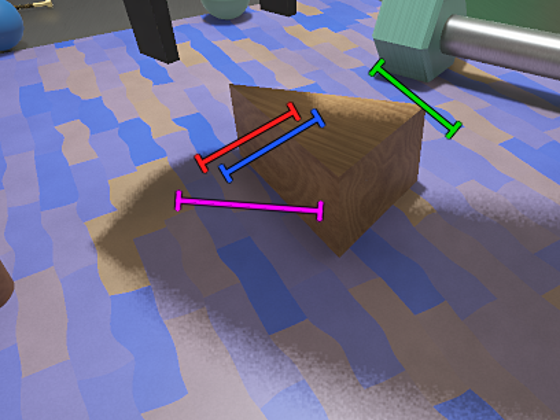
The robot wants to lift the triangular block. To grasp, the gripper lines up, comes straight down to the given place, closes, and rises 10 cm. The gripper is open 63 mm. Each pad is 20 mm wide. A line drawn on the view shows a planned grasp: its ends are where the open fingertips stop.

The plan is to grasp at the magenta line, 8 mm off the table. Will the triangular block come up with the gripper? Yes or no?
No
